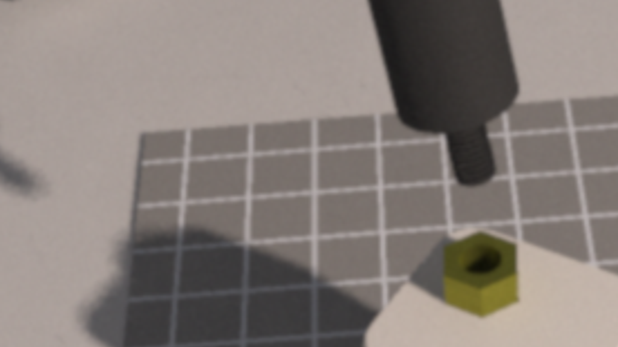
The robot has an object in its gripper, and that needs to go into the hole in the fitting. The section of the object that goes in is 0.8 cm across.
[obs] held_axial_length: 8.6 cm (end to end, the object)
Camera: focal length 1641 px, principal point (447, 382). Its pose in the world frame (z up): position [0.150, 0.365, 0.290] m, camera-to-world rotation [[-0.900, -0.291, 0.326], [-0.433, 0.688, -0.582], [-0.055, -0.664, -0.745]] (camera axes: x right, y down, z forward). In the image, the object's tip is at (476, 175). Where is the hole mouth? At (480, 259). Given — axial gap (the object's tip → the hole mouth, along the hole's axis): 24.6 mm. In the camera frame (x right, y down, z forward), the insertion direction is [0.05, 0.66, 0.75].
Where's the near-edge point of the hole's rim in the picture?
(481, 274)

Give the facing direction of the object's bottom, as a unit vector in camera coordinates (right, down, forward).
[0.21, 0.74, 0.63]

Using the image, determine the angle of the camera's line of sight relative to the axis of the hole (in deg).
46

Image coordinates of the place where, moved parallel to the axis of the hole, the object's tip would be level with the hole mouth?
(481, 271)

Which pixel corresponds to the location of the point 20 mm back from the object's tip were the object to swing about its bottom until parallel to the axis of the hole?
(471, 87)

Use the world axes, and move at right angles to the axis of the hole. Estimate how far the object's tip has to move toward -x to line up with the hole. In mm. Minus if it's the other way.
-1.6

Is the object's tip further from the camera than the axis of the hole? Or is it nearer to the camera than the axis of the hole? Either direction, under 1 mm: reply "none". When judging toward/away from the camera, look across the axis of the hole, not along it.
nearer

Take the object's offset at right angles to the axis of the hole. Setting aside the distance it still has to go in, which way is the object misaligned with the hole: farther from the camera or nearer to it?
Nearer

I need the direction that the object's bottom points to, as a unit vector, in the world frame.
[-0.20, 0.05, -0.98]

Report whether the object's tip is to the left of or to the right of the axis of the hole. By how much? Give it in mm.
0.1 mm right

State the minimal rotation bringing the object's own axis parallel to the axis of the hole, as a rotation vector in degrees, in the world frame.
[-3, -11, 0]

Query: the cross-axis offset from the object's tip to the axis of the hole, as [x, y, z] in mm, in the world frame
[1.6, -3.0, 0.0]

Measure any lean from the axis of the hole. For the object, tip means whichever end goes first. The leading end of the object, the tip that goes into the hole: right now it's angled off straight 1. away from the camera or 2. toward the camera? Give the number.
2

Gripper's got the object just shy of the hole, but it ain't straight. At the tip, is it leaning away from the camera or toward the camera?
Toward

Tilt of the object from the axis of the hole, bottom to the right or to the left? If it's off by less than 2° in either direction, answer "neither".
right

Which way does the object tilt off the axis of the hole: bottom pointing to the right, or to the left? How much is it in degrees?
9° right

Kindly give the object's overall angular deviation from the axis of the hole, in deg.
12
